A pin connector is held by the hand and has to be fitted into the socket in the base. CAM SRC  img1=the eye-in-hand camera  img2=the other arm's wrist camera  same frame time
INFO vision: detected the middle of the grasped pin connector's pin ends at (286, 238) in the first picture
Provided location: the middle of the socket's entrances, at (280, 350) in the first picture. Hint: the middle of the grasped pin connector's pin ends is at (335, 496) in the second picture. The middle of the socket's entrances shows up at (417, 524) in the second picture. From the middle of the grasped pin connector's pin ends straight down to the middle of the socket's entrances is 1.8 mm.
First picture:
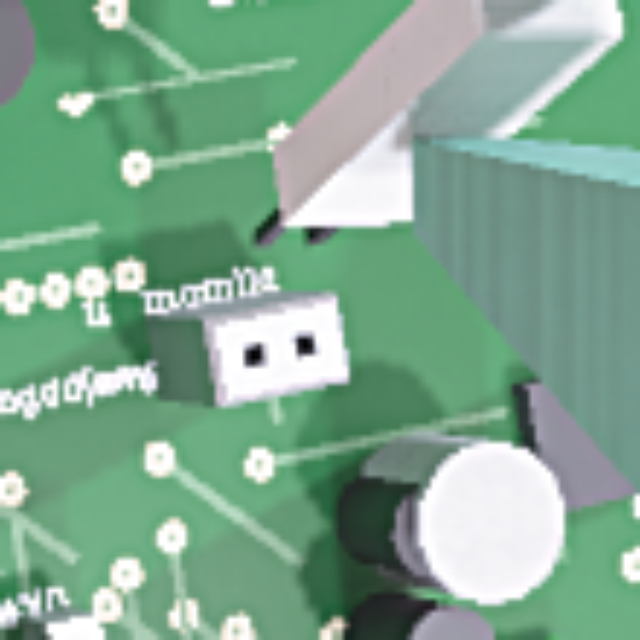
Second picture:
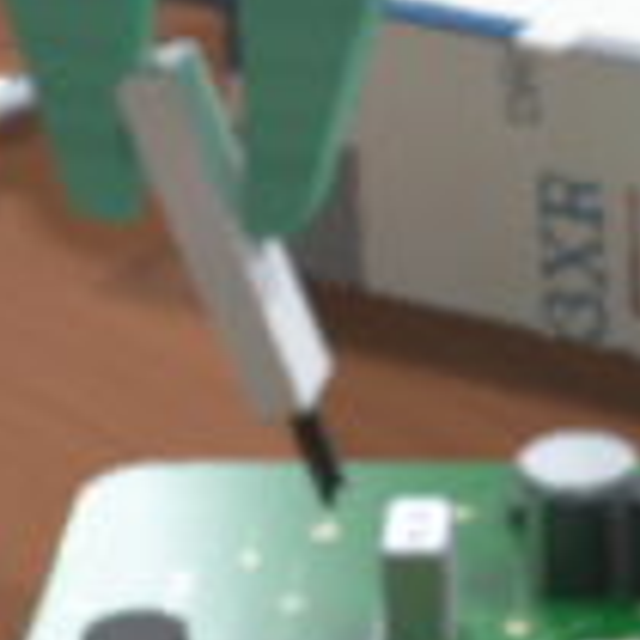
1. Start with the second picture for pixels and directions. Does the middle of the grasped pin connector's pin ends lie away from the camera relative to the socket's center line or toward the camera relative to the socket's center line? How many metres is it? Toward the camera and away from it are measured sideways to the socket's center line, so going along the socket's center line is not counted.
0.0011 m away

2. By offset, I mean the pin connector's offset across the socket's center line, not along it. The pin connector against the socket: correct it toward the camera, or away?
toward the camera

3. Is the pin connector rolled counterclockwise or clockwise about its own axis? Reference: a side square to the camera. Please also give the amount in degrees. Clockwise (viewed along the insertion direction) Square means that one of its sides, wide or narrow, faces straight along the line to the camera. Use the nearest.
Hard to tell from this view: somewhere between 49° clockwise and 6° counterclockwise. A closer look or another angle would help.

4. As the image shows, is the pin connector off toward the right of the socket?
No

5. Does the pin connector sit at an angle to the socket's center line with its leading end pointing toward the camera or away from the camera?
toward

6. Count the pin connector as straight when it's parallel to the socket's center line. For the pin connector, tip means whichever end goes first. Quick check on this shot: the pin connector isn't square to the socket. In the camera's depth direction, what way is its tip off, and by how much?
Toward the camera, 3°

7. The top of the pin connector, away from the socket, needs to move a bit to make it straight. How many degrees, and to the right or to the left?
18° to the right

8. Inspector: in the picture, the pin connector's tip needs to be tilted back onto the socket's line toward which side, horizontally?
Left
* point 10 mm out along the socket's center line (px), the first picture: (366, 358)
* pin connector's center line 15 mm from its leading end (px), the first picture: (402, 128)
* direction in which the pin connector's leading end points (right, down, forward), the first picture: [-0.30, 0.38, 0.87]
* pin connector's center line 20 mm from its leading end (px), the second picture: (219, 220)
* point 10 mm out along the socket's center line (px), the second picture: (410, 382)
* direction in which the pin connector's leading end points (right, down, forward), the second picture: [0.32, 0.88, 0.34]
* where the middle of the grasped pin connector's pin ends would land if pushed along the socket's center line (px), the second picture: (337, 521)
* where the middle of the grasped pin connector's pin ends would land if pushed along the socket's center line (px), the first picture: (272, 238)

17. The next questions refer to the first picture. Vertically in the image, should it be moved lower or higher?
Lower

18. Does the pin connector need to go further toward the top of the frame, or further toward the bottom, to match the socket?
Further toward the bottom
